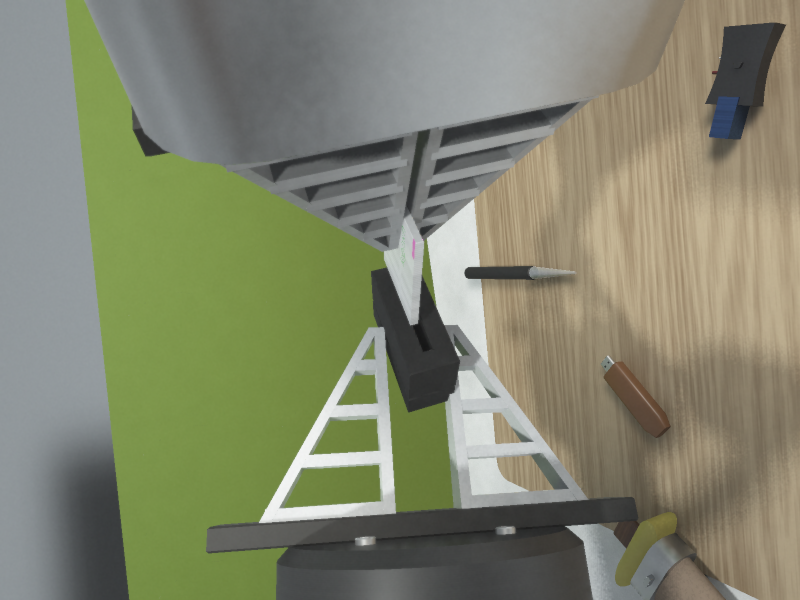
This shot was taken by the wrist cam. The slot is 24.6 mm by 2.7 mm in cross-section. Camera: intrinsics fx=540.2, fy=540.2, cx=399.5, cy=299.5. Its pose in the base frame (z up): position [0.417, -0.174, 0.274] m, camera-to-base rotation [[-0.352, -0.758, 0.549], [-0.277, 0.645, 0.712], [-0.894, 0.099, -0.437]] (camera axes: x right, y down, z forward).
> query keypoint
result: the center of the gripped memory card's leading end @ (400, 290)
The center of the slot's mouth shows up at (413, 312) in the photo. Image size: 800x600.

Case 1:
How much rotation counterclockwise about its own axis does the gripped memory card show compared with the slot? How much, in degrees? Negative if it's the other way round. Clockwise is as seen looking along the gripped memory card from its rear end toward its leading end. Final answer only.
0

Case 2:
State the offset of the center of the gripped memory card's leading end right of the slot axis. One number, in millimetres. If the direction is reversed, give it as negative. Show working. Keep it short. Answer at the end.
Leading end at (400, 290), slot at (413, 312)
Gap along the axis ≈ 2.5 mm
Pushed straight in, it lands at (400, 295)
Its miss has a component of 13.3 px left
Scale that way ≈ 3.63 px/mm
Offset = 13.3 / 3.63 = 3.7 mm
=> -3.7

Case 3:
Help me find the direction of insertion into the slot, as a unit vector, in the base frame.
[0.00, 0.96, -0.29]

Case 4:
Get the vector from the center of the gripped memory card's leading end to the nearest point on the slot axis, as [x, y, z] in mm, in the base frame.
[-6.7, -0.4, -1.2]

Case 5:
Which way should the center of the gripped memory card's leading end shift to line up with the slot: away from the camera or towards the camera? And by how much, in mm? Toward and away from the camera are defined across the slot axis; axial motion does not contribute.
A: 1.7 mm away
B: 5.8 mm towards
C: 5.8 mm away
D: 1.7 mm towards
B

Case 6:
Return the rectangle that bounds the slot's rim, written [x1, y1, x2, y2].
[394, 277, 432, 351]

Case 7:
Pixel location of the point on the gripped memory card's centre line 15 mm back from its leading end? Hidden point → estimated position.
(401, 254)

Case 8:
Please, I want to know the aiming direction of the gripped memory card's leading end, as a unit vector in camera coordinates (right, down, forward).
[-0.02, 0.59, 0.81]

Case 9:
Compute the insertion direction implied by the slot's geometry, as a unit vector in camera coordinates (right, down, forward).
[-0.01, 0.59, 0.81]

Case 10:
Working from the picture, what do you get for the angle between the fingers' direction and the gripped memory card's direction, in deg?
1

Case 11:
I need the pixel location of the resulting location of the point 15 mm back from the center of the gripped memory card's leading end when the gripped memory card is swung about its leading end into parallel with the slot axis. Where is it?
(400, 254)
